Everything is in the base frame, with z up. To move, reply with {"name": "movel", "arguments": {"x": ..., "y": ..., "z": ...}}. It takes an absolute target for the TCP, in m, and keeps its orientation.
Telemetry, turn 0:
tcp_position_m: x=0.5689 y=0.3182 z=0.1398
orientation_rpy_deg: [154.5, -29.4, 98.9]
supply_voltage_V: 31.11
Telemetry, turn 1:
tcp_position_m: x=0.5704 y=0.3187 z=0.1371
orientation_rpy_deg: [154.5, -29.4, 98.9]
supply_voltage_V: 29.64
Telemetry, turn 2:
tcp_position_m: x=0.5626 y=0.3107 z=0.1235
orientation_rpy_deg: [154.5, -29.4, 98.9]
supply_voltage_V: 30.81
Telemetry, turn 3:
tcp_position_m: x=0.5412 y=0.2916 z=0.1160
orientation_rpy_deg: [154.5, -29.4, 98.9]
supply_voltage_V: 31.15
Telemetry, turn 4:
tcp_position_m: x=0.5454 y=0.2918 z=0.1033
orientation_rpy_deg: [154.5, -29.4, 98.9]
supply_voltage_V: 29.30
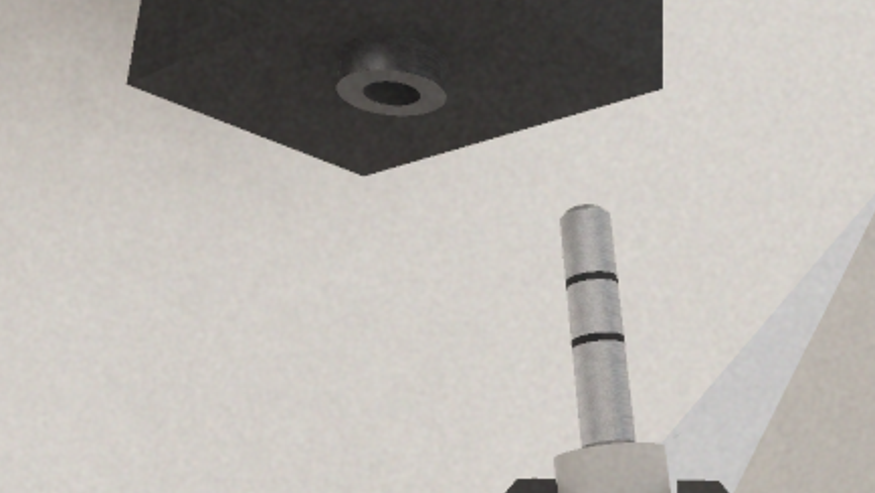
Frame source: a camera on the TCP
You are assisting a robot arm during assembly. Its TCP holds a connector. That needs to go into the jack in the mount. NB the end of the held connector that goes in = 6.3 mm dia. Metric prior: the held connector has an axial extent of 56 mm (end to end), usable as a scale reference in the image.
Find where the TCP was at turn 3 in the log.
x=0.5412 y=0.2916 z=0.1160
